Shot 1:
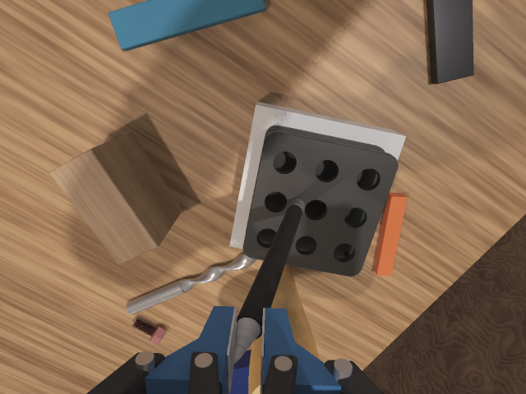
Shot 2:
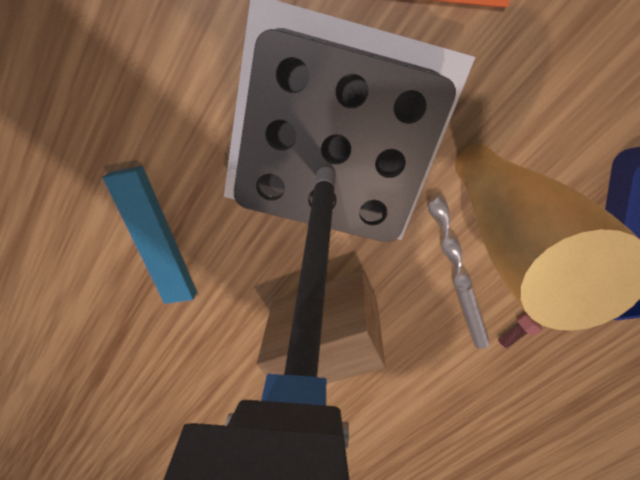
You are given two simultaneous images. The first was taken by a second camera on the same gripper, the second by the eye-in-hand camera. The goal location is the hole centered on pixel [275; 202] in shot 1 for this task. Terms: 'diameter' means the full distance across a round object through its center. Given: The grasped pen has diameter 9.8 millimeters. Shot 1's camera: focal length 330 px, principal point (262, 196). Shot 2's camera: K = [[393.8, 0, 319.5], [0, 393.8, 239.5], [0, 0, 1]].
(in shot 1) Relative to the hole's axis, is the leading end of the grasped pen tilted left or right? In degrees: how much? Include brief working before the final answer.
Leading end at (297, 204)
50 mm back along its center line: (284, 236)
If it were straight, that would be at (304, 239)
The difference has a component of 19.1 px left
At about 1.9 px/mm, that's 19.1 / 1.9 = 10.1 mm
Its back end leans asin(10.1 / 50) = 12° that way, so its leading end points right
So: right, 12°
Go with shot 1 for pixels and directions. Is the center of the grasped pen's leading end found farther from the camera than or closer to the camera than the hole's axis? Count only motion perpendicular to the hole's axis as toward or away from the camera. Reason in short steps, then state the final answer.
Shot 1: leading end at (297, 204), hole at (275, 202)
Shot 2: leading end at (326, 174), hole at (322, 200)
Let g be the gap along the axis, d the offset away from shot 1's camera, and s the offset to the right in shot 1
s ≈ 14.3 mm
In shot 1 it looks 2.0 mm out along the axis: 0.36 g + 0.93 d - 0.08 s = 2.0
In shot 2 it looks -13.0 mm out along the axis: 0.4 g - 0.16 d - 0.9 s = -13.0
Solving: g = 0.9 mm, d = 3.0 mm
So: farther
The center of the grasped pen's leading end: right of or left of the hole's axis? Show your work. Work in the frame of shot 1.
Leading end at (297, 204), hole at (275, 202)
Gap along the axis ≈ 0.9 mm
Pushed straight in, it lands at (297, 204)
Its miss has a component of 21.4 px right
Scale that way ≈ 1.49 px/mm
Offset = 21.4 / 1.49 = 14.4 mm
So: right
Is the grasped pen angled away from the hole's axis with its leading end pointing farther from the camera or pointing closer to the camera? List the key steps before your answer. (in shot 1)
Leading end at (297, 204)
50 mm back along its center line: (284, 236)
If it were straight, that would be at (304, 239)
The difference has a component of 3.8 px closer to the camera
At about 1.69 px/mm, that's 3.8 / 1.69 = 2.2 mm
Its back end leans asin(2.2 / 50) = 3° that way, so its leading end points farther from the camera
So: farther
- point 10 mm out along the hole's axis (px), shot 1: (275, 207)
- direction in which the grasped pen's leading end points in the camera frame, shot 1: [0.23, -0.32, 0.92]
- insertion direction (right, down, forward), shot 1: [0.03, -0.35, 0.94]
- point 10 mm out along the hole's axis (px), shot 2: (321, 208)
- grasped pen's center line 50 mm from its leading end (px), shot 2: (317, 239)
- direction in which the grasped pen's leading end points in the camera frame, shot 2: [0.08, -0.66, 0.75]
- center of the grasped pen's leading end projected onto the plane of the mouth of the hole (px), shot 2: (326, 173)
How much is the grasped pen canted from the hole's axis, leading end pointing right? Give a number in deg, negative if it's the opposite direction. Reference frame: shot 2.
+1
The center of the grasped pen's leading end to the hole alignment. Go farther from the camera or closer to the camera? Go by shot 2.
farther
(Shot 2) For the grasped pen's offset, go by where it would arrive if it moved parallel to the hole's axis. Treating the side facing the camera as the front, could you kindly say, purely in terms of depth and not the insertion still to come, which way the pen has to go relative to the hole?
Toward the back
